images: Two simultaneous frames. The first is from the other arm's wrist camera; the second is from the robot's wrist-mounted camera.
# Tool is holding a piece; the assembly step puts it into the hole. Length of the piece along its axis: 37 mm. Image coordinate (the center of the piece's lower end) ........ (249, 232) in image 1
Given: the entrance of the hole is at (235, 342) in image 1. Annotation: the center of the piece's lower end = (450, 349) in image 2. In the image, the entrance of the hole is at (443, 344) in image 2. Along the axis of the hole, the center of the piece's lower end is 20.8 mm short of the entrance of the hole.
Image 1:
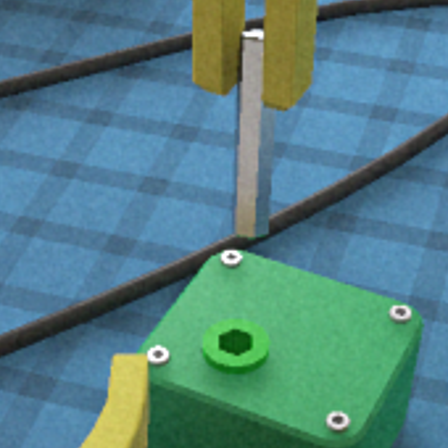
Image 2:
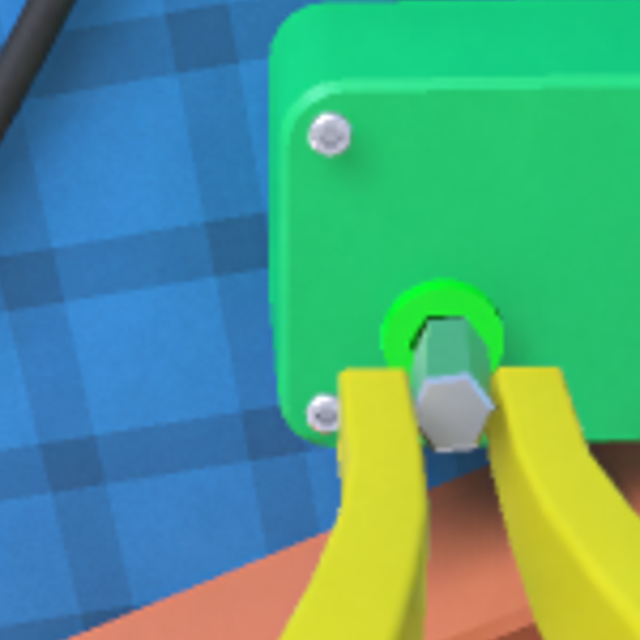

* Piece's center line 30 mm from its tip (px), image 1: (257, 74)
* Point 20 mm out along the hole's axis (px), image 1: (237, 266)
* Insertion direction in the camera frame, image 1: [0.02, 0.66, 0.75]
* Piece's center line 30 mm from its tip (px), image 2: (451, 400)
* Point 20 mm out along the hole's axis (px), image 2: (464, 426)
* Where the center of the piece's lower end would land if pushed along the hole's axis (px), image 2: (429, 268)
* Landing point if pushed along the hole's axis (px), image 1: (247, 311)

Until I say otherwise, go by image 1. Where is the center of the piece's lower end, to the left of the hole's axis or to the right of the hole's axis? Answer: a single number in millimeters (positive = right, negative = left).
2.1

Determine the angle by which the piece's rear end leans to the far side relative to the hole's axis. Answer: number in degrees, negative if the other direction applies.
18

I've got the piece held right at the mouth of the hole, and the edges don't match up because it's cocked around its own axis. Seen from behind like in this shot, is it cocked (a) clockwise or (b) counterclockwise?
b

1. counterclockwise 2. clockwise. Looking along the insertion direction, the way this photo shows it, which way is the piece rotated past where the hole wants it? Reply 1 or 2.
1

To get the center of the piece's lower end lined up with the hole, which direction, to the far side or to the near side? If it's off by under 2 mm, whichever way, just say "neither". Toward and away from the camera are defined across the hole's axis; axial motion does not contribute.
Near side

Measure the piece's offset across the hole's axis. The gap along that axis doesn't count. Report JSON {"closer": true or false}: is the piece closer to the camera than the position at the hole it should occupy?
{"closer": false}

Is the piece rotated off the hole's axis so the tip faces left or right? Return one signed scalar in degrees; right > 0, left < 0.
-1

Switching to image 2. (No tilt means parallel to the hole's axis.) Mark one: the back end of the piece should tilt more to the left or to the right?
right

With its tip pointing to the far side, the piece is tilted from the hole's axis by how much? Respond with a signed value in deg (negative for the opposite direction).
18

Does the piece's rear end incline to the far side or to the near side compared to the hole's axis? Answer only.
Near side
